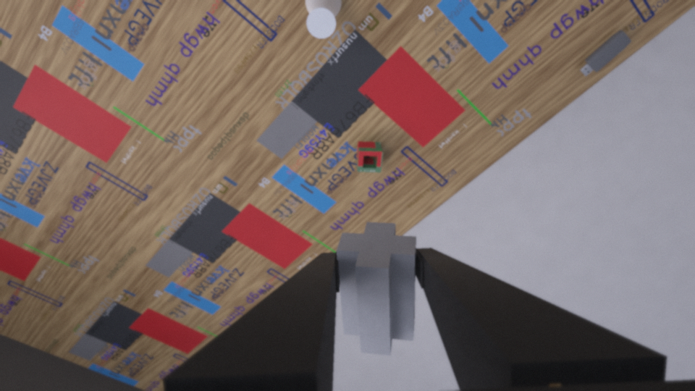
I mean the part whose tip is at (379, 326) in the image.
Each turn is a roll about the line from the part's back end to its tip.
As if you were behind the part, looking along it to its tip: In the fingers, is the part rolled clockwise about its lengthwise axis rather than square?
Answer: yes
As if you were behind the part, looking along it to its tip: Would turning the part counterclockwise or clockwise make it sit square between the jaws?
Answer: counterclockwise
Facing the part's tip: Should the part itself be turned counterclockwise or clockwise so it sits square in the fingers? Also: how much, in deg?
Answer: clockwise, 11°
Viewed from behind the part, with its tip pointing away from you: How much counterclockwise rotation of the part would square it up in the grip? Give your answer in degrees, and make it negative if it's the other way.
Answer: 11
